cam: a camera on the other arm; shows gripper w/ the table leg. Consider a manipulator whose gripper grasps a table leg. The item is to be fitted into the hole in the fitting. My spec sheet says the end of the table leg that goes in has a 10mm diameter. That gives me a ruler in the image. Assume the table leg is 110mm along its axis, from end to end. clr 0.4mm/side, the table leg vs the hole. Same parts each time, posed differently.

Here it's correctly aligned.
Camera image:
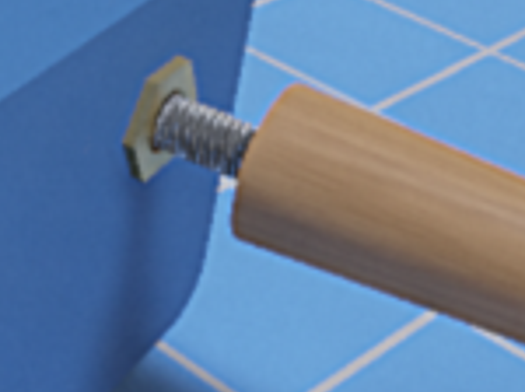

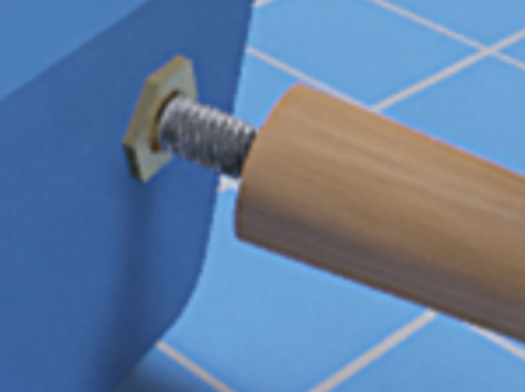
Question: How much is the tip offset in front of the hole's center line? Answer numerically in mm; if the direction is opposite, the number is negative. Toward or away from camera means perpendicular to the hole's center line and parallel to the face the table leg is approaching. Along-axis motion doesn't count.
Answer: 0
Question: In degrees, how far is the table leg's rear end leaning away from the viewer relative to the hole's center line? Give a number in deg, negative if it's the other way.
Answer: 0
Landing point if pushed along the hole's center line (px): [166, 121]

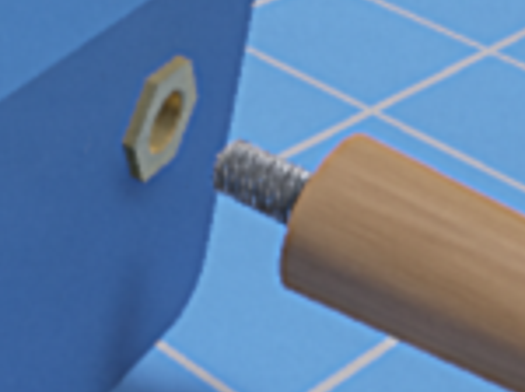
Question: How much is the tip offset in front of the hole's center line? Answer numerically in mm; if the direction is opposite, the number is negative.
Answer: -2
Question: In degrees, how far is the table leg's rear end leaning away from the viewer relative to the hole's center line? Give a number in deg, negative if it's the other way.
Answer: -7
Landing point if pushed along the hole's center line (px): [164, 139]

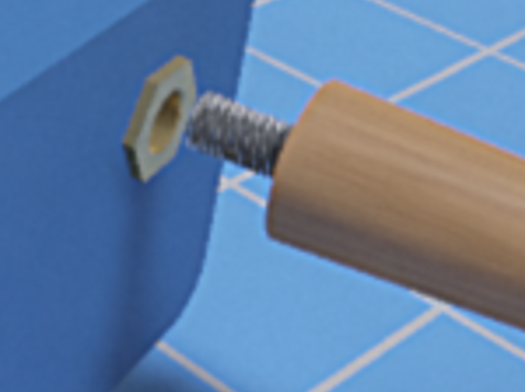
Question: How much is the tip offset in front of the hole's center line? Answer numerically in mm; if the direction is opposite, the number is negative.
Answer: 2
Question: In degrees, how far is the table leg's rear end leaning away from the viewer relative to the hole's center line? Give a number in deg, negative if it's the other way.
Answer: 0
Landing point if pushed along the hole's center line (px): [168, 107]

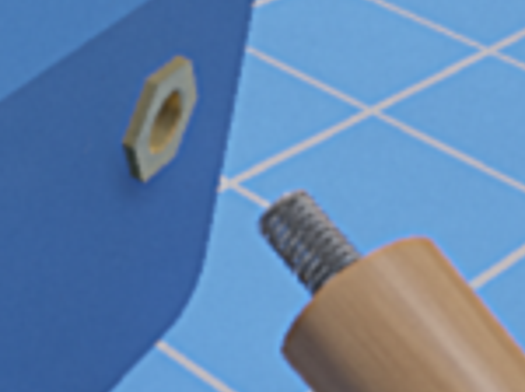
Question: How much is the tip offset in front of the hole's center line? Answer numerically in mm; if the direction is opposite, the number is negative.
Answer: 10
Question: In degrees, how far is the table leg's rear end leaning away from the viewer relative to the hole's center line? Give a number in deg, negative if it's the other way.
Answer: -13
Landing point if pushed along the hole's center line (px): [131, 149]

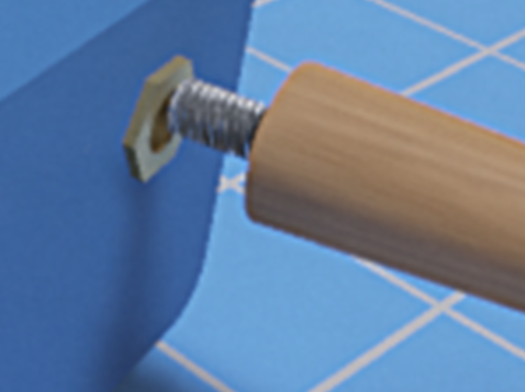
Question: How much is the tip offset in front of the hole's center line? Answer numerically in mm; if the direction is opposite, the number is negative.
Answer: 2
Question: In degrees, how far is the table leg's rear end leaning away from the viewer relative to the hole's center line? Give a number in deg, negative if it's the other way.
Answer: -2
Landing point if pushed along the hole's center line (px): [170, 101]

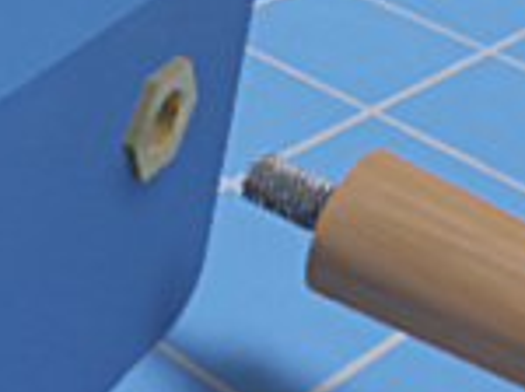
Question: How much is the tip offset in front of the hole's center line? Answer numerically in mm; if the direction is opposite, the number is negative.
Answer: -22
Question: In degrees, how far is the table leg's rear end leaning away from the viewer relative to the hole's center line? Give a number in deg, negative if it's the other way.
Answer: -6
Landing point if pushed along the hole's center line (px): [201, 153]

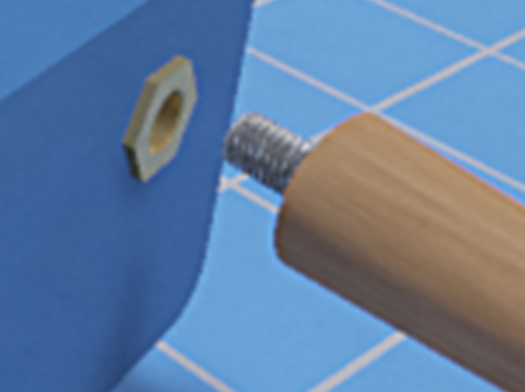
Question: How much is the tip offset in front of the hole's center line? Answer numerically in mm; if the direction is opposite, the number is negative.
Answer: -1
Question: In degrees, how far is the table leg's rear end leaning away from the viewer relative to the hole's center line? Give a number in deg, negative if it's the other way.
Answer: -13
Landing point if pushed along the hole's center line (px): [172, 110]
